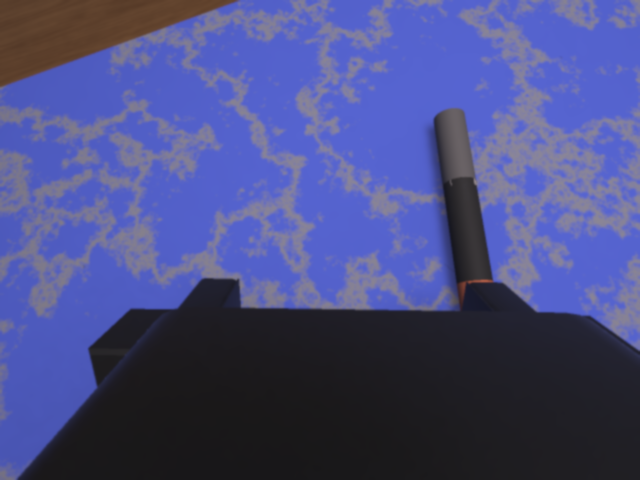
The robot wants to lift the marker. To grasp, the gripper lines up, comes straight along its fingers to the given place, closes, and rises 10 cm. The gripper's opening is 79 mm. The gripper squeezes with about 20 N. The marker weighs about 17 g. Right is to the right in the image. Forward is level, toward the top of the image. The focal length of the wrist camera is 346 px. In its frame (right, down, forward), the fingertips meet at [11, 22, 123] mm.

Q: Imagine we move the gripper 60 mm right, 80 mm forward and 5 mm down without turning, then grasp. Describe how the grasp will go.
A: The fingers miss it, and close on air.

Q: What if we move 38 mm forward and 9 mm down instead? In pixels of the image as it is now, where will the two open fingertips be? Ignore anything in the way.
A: [251, 211] and [442, 214]

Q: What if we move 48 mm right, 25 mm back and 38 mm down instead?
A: [364, 369] and [544, 372]

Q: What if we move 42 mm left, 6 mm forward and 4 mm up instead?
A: [118, 283] and [343, 286]
